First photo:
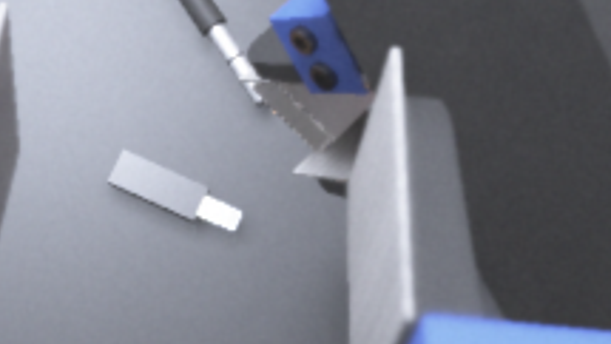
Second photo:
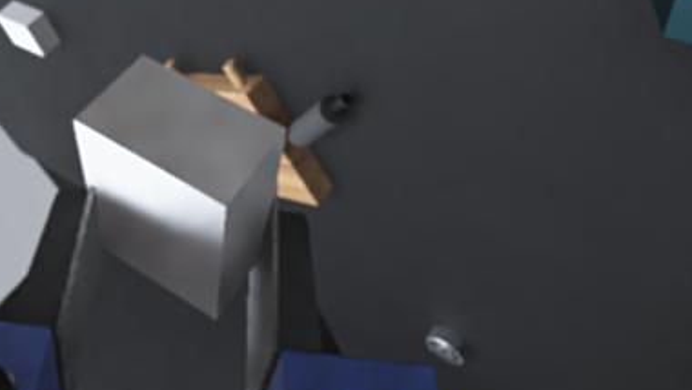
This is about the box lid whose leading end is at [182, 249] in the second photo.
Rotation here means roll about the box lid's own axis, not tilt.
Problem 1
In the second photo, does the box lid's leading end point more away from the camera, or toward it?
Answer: Away

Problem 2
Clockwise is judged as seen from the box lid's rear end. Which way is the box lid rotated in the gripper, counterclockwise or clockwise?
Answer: Clockwise

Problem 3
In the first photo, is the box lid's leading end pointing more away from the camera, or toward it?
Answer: Toward

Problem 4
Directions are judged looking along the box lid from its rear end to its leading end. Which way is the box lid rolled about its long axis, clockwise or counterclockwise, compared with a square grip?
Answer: Clockwise
